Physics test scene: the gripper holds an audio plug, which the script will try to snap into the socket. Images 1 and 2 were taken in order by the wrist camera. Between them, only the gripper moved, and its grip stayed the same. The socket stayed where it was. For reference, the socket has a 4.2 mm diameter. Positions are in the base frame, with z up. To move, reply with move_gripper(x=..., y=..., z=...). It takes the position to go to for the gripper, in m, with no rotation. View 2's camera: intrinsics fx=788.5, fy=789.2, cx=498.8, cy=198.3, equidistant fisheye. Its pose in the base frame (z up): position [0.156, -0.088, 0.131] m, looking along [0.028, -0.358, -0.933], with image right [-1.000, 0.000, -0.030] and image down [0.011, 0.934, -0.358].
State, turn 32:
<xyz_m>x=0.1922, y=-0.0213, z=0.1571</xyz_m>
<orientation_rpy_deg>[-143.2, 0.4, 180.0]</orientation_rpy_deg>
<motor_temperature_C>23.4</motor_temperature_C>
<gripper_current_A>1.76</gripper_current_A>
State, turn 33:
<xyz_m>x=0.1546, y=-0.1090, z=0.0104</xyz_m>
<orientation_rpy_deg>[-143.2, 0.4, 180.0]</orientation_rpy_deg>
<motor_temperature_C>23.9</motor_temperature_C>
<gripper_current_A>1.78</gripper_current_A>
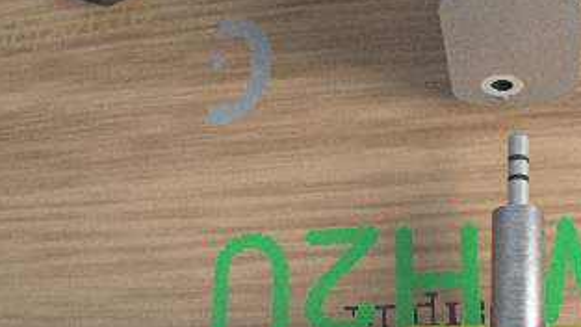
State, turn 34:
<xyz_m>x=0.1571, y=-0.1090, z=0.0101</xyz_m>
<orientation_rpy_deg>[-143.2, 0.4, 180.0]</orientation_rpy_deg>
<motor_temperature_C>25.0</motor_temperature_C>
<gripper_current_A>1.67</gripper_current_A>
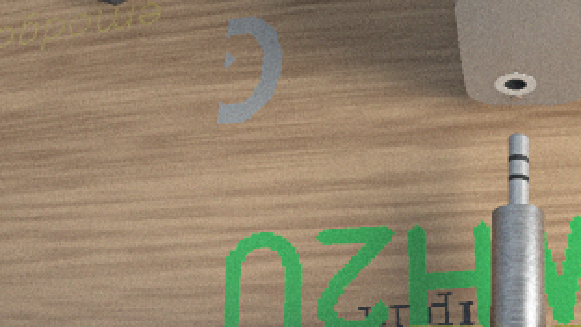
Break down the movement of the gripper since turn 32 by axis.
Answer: x=-0.0351, y=-0.0877, z=-0.1470

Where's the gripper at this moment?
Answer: x=0.1571, y=-0.1090, z=0.0101

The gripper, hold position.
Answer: move_gripper(x=0.1571, y=-0.1090, z=0.0101)
